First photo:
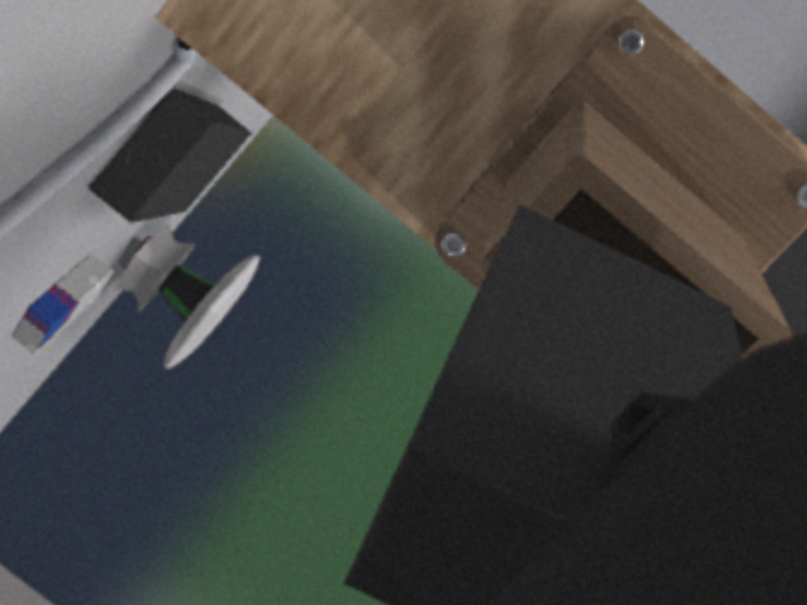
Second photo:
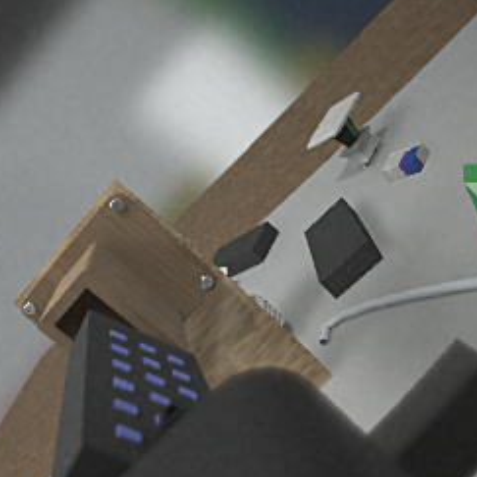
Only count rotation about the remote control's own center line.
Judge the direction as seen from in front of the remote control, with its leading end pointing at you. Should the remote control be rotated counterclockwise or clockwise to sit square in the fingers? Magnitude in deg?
Counterclockwise, 15 degrees
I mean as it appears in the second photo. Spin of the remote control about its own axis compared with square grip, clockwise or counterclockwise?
Counterclockwise
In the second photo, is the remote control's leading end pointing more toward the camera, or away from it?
Away
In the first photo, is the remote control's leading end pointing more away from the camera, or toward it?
Away
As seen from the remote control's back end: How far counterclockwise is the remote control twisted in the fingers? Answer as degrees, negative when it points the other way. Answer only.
15
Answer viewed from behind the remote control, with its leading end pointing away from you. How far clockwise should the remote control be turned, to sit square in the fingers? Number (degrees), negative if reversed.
15
